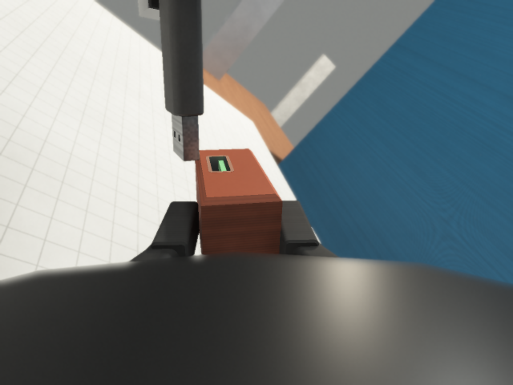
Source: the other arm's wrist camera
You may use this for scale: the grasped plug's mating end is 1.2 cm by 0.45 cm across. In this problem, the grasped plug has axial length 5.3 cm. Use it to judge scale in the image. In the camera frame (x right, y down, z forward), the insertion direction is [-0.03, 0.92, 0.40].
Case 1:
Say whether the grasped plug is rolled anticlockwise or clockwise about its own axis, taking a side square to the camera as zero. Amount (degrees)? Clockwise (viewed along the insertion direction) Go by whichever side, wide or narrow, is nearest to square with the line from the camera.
anticlockwise, 14°
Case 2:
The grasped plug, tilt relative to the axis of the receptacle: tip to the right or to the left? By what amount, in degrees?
left, 1°
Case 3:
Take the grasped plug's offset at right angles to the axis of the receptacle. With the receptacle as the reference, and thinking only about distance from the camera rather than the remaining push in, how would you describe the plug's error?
Further from the camera than the target
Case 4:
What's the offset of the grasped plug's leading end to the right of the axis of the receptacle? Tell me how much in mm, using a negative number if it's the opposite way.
-9
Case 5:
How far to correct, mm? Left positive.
-9 mm
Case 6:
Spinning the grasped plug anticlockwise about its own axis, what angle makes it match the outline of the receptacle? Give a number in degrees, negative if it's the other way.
-14
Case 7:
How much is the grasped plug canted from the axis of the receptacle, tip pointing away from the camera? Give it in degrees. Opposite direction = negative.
-3
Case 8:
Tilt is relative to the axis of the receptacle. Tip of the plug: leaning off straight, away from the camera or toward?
Toward
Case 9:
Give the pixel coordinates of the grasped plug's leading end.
[185, 155]
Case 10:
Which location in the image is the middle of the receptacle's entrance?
[219, 163]
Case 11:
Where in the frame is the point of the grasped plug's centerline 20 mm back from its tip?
[182, 81]
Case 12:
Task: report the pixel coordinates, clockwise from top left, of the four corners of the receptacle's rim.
[208, 156], [225, 156], [230, 170], [212, 171]
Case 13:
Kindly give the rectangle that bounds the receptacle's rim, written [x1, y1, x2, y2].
[208, 156, 230, 171]
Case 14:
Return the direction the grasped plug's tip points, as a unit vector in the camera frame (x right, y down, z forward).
[-0.03, 0.94, 0.34]
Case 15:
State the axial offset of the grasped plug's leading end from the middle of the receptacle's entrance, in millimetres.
1 mm
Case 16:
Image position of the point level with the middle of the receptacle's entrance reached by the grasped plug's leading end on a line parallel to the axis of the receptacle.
[186, 158]
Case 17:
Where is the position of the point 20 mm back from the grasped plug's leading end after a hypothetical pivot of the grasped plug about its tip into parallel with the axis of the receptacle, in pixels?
[181, 81]
